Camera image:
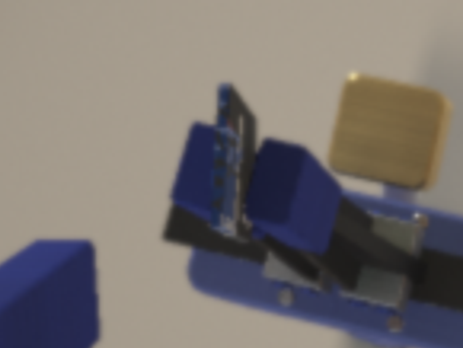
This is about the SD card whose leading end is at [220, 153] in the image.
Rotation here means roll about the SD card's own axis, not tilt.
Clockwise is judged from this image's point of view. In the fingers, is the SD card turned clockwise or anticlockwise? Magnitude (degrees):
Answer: anticlockwise, 12°
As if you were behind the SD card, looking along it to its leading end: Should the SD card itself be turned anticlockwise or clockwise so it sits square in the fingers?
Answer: anticlockwise
